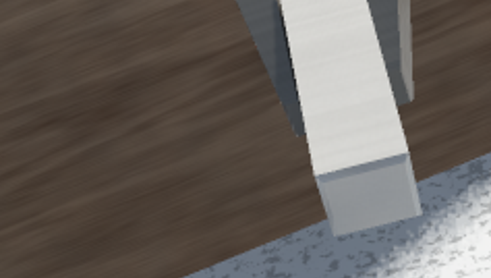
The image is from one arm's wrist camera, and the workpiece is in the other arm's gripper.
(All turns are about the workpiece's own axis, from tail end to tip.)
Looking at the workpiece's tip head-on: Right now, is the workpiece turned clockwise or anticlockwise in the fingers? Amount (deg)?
3.9 deg clockwise
